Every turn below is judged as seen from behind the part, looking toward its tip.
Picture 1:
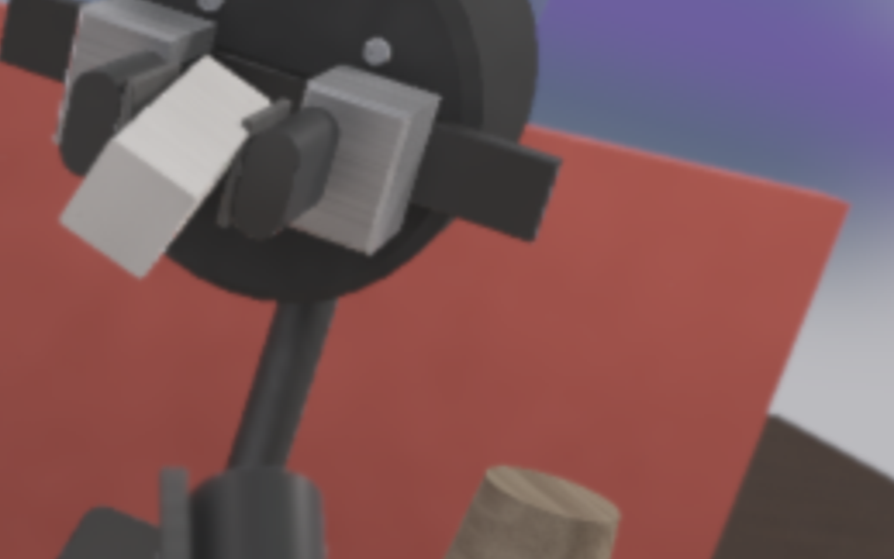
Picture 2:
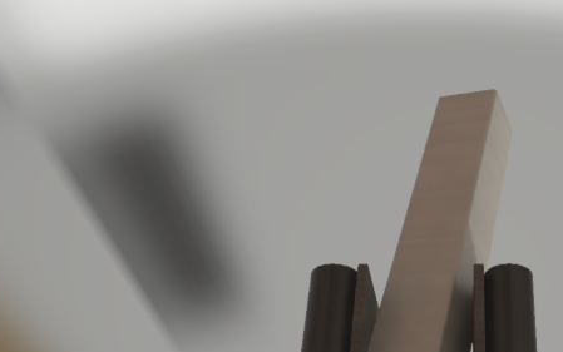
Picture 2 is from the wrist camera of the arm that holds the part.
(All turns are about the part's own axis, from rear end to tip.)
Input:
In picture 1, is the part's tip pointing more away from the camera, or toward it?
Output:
Toward

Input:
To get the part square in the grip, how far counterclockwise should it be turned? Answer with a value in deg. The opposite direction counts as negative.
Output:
-19

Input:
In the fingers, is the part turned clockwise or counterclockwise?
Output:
Counterclockwise
